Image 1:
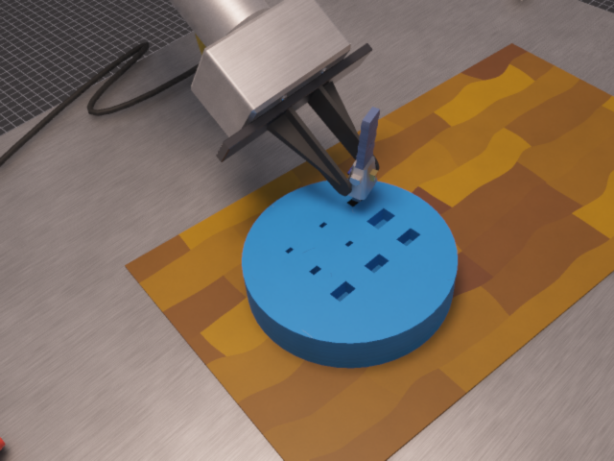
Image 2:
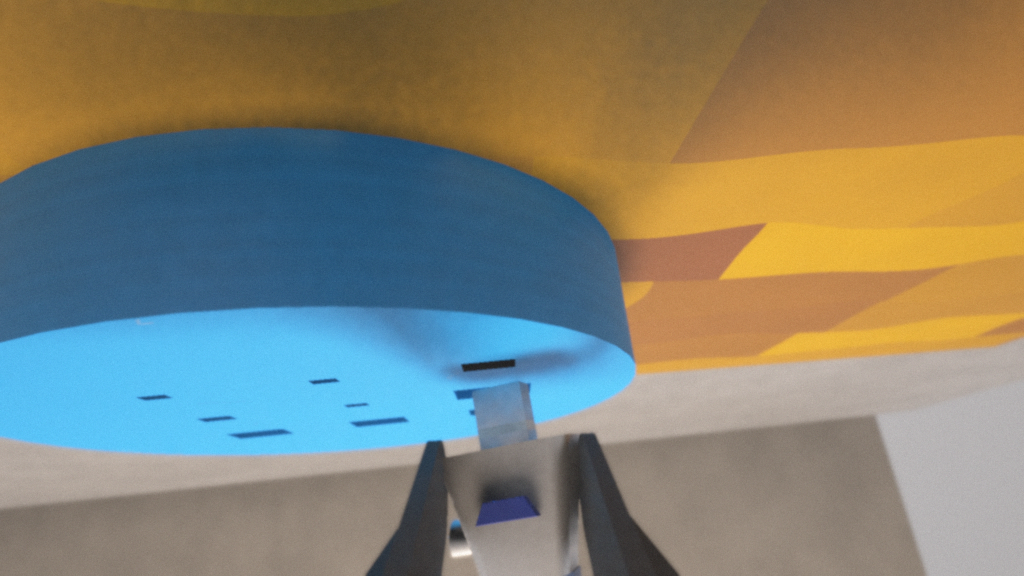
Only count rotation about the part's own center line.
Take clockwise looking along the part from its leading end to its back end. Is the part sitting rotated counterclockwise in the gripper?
no

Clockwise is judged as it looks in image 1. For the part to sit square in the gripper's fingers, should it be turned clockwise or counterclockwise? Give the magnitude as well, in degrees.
clockwise, 19°

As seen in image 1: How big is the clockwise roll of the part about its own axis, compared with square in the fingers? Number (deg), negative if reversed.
-19

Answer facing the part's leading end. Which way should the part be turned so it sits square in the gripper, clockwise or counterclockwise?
counterclockwise
